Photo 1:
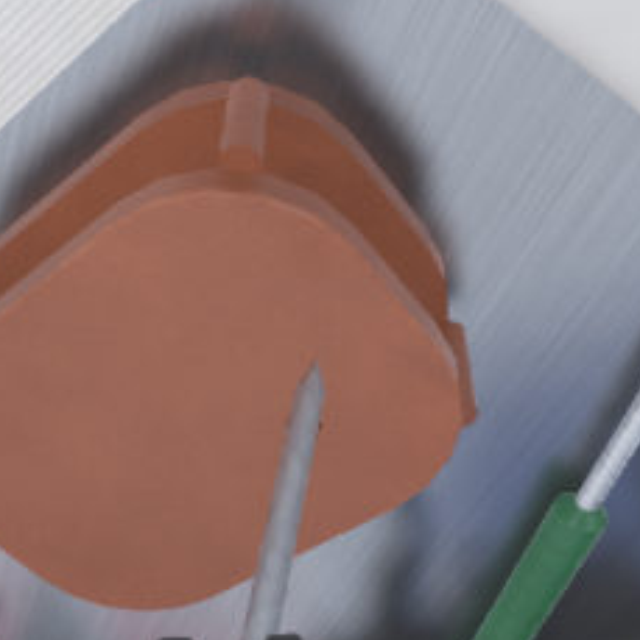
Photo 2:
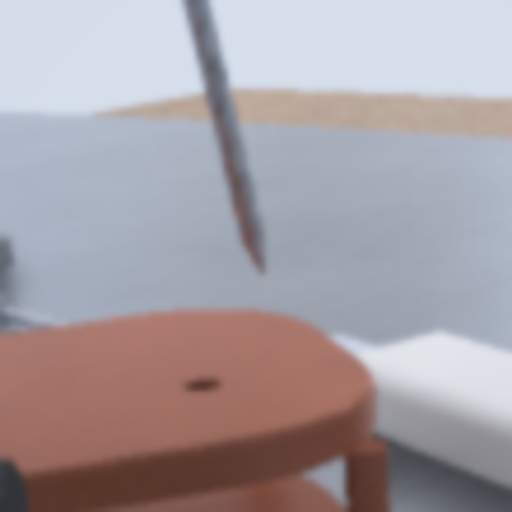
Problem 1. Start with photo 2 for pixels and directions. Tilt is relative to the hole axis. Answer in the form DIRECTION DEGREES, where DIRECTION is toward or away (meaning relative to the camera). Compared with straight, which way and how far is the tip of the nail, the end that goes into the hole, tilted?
away 3

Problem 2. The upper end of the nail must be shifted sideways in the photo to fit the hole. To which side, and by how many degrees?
Right, 9°

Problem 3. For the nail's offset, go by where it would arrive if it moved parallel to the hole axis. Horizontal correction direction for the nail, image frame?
left

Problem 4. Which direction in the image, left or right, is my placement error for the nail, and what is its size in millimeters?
Right, 8 mm

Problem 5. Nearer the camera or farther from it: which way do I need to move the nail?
Nearer the camera.
